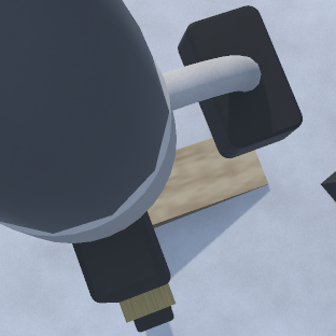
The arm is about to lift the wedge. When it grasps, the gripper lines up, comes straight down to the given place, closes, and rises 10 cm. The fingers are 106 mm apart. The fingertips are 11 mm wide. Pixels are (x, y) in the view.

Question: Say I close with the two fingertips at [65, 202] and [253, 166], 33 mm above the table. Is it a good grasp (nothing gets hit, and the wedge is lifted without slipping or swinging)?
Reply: No
